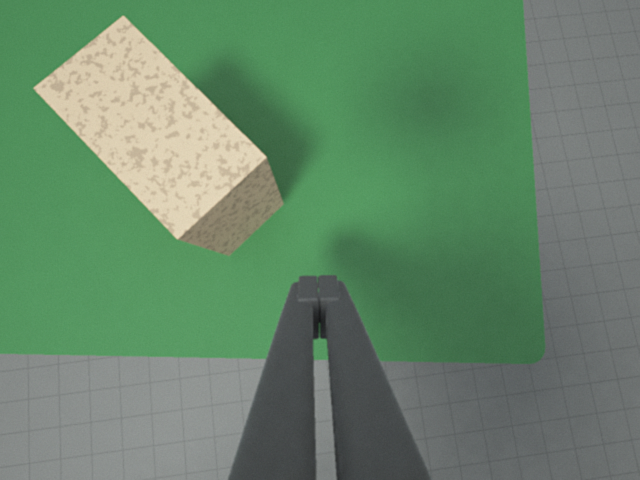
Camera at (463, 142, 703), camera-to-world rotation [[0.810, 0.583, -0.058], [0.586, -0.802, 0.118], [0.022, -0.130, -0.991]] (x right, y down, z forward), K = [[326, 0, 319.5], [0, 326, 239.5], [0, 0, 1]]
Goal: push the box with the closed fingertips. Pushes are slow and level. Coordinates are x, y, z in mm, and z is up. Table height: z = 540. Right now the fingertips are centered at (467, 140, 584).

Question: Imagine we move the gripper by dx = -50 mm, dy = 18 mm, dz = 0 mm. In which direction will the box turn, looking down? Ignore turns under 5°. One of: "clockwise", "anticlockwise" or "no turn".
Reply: anticlockwise

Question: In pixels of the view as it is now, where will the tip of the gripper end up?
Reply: (238, 176)

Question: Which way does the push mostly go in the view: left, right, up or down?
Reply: up

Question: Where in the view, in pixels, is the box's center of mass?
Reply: (186, 159)

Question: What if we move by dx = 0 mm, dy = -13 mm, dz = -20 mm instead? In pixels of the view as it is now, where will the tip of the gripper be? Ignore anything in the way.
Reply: (299, 318)

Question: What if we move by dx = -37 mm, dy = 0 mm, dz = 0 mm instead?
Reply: (235, 234)

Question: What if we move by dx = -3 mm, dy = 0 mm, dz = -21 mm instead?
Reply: (311, 288)

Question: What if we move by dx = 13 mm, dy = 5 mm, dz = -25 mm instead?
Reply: (347, 301)

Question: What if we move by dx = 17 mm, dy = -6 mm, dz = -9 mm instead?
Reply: (343, 332)

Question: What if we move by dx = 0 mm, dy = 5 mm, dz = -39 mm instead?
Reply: (323, 282)

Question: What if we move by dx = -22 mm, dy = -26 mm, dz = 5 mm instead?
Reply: (220, 320)
